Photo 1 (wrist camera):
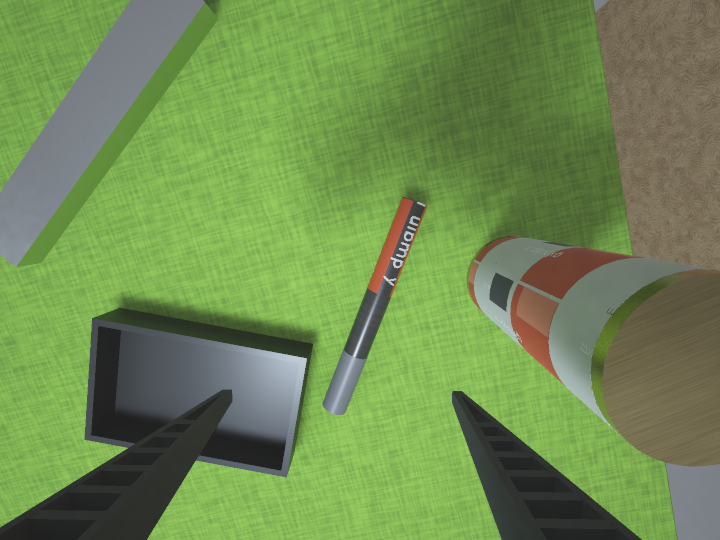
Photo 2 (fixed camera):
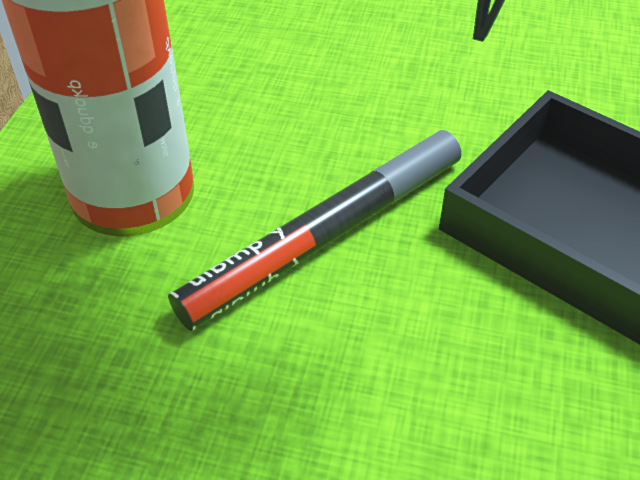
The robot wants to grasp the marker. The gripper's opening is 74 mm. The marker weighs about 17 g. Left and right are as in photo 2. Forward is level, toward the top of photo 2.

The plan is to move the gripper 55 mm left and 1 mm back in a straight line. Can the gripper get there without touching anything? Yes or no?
No
